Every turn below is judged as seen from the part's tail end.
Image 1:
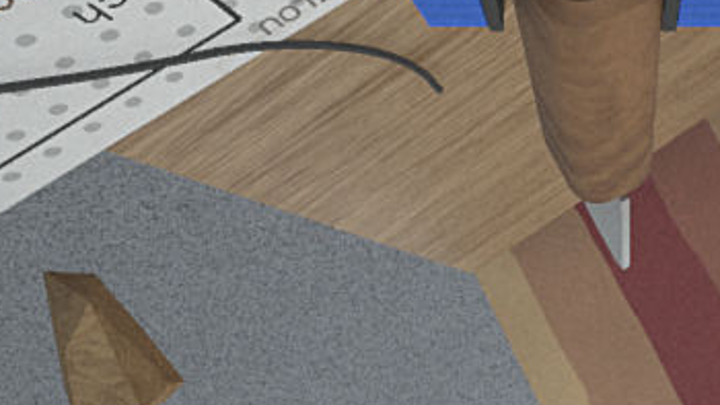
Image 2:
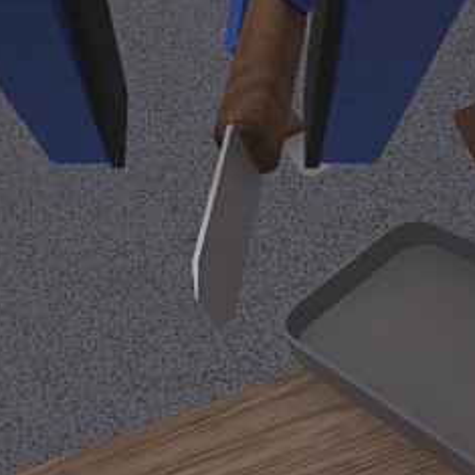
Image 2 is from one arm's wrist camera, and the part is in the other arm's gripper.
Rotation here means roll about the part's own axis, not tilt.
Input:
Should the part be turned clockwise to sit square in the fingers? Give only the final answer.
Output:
Yes
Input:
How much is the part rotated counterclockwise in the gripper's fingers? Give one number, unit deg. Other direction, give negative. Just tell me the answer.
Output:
28.0
